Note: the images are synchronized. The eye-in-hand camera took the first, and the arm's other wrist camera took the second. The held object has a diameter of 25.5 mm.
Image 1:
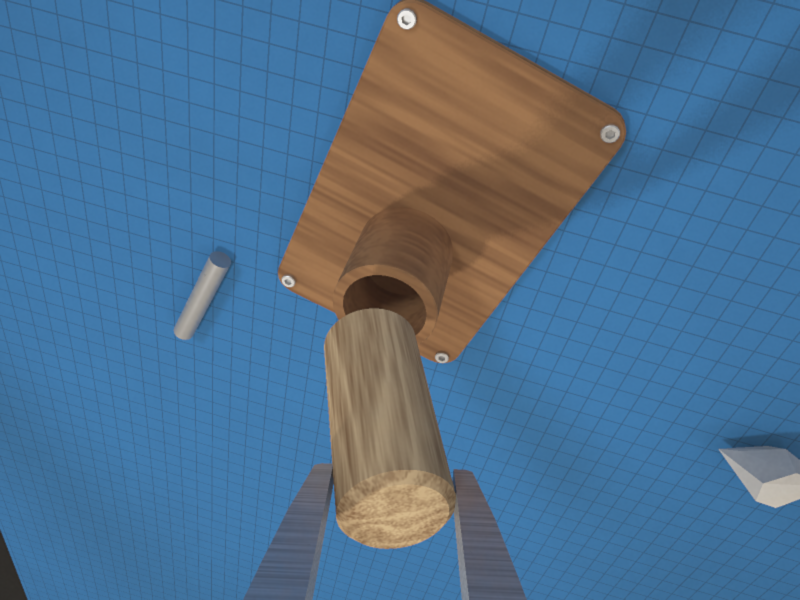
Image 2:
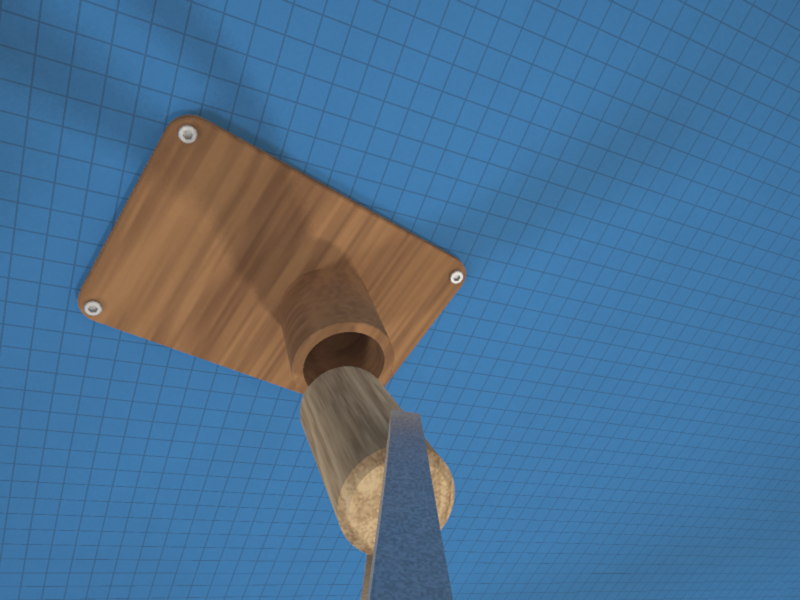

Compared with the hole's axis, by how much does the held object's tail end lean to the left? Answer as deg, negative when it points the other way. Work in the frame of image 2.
-6
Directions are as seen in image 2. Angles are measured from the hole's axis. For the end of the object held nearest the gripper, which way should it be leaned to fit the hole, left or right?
left
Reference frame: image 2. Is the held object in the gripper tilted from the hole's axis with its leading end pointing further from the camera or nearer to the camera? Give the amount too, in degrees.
further, 19°
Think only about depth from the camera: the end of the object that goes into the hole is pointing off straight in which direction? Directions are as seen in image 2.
Away from the camera
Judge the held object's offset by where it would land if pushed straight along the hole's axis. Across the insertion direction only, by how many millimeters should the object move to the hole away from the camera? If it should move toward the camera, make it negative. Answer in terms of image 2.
+2 mm
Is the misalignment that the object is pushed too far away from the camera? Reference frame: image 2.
No
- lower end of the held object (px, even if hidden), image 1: (369, 340)
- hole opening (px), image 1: (384, 310)
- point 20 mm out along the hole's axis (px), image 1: (368, 353)
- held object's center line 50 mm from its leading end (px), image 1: (393, 487)
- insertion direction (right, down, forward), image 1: [0.20, -0.60, 0.77]
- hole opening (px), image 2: (344, 366)
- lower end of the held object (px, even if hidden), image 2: (343, 406)
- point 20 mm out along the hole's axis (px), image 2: (358, 407)
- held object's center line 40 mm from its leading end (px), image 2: (378, 468)
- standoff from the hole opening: 20 mm
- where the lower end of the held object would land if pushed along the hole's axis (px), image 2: (330, 365)
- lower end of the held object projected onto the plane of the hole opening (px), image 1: (385, 298)
